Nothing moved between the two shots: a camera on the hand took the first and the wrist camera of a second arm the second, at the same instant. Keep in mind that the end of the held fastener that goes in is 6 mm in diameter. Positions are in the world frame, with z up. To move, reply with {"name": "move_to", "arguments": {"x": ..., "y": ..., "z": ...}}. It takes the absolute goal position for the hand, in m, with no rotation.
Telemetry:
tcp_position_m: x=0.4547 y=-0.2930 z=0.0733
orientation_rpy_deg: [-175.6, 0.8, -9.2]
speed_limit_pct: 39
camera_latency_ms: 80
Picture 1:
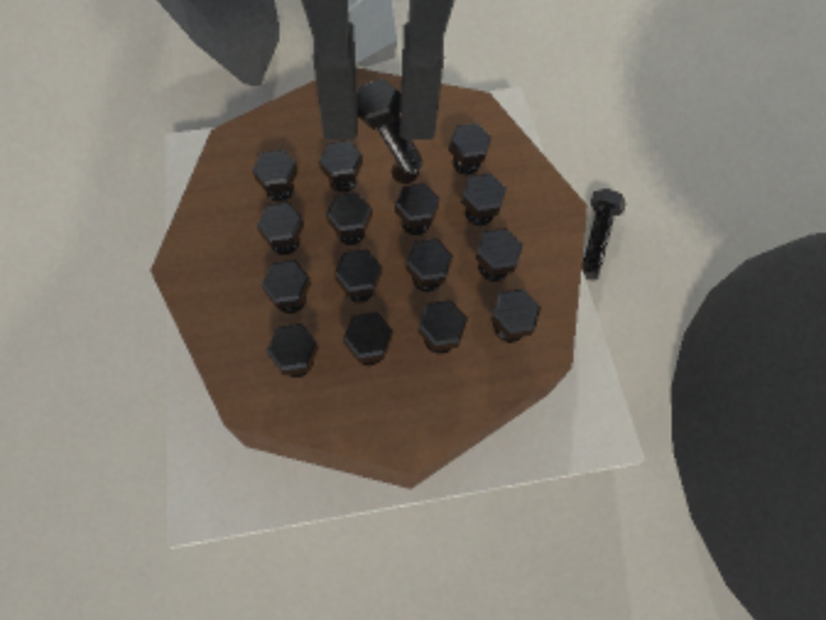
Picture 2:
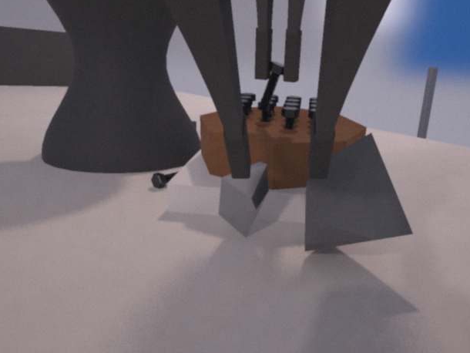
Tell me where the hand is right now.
x=0.4547 y=-0.2930 z=0.0733
